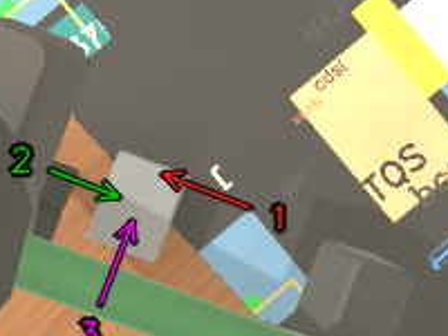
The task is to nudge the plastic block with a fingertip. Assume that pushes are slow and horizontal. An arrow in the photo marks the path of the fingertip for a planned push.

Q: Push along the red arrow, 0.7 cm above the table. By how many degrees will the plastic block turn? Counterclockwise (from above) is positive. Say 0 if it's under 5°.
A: 26
